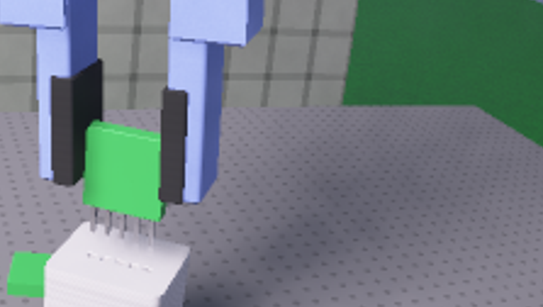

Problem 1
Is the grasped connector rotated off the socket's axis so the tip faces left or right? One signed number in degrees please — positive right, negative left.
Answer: 0

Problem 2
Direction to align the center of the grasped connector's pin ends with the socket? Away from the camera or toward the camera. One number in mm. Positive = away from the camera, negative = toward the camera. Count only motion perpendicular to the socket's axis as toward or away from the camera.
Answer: +0.3

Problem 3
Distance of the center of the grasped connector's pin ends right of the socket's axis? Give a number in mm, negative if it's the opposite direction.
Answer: -0.1

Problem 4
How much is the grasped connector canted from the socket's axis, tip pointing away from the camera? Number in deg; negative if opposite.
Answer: 0
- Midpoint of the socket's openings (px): (119, 262)
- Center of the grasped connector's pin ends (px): (121, 238)
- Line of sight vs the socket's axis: 59 degrees
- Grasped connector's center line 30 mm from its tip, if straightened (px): (128, 154)
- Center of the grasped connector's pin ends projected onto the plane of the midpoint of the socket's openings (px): (119, 262)
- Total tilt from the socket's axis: 0 degrees
